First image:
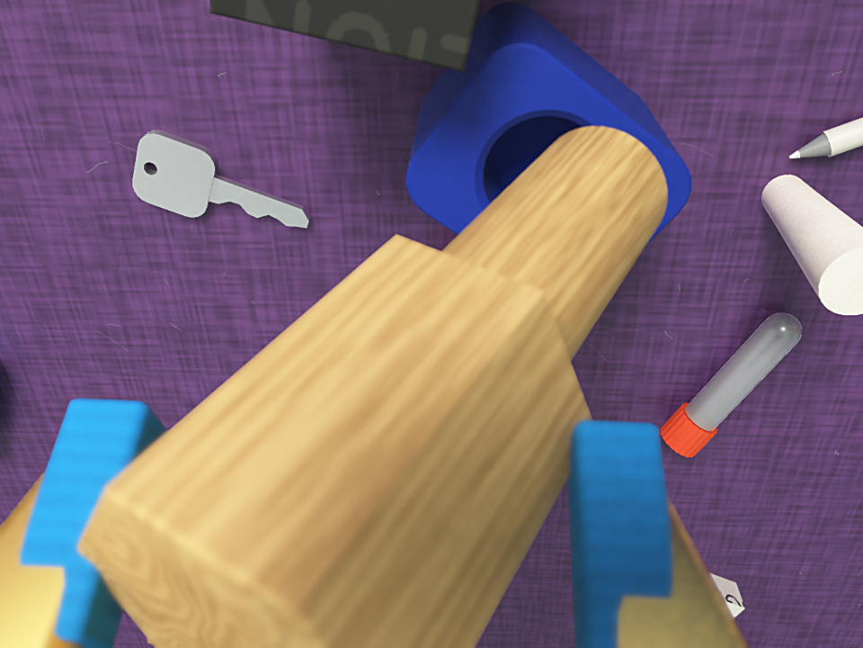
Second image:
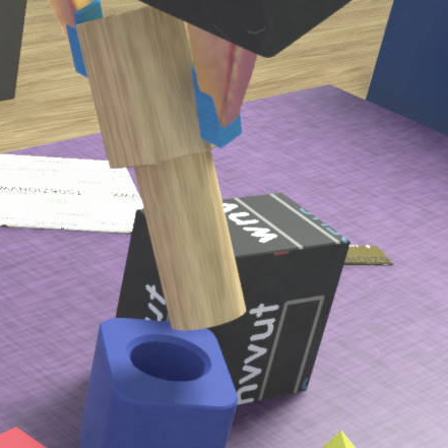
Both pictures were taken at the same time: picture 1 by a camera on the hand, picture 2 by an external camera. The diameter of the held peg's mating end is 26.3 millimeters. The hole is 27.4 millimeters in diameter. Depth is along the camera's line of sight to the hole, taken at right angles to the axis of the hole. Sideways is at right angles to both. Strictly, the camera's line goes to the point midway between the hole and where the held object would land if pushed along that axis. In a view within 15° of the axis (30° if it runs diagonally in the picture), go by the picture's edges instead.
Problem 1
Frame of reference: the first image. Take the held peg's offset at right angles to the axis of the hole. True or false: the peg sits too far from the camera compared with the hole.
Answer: False
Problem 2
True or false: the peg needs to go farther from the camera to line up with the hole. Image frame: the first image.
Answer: True
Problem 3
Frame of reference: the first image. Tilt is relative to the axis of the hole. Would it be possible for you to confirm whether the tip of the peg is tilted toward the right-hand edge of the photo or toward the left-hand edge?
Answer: It is tilted toward the right-hand edge.
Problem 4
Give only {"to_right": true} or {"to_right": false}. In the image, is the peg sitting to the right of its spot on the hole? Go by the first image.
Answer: {"to_right": true}
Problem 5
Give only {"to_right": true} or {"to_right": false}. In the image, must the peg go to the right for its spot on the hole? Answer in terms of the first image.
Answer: {"to_right": false}
